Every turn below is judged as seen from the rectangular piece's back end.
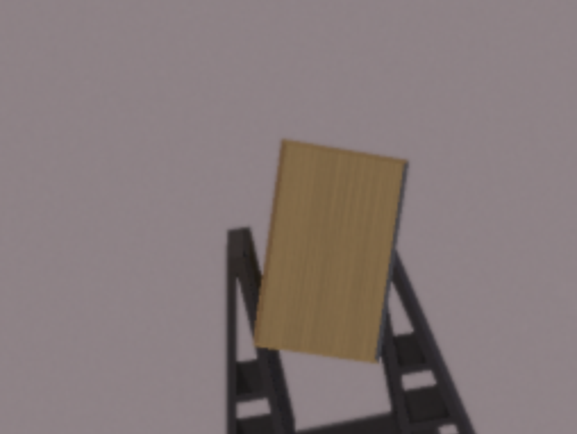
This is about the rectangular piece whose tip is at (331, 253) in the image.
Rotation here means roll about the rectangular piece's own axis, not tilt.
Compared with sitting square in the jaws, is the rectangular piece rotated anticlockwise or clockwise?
Anticlockwise
